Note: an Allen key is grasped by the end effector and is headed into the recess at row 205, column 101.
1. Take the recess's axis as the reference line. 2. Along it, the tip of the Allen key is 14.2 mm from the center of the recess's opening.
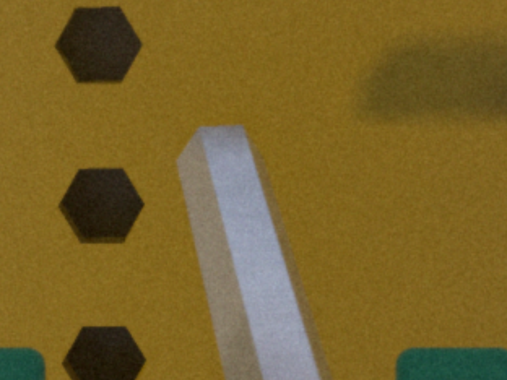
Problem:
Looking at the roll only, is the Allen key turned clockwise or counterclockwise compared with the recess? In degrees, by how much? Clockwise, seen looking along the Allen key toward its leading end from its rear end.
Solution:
clockwise, 1 degree
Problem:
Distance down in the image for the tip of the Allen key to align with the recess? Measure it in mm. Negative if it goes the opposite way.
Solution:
+7.8
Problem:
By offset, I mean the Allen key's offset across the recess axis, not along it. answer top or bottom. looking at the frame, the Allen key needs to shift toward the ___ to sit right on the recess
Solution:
bottom
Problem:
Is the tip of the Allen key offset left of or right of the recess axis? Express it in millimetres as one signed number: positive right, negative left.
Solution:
+13.6
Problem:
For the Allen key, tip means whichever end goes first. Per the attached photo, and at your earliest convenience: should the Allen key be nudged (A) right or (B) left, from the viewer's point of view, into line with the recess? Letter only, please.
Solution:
B
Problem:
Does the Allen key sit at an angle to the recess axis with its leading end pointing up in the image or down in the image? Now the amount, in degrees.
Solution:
up, 23 degrees
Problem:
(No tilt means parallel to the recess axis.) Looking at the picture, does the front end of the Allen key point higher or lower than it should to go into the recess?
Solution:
higher
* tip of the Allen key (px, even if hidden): (219, 156)
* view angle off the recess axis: 11 degrees
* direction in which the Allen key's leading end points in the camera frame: [-0.14, -0.48, 0.87]
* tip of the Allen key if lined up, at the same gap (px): (91, 228)
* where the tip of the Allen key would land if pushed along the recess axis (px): (219, 139)
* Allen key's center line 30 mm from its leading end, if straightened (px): (217, 202)
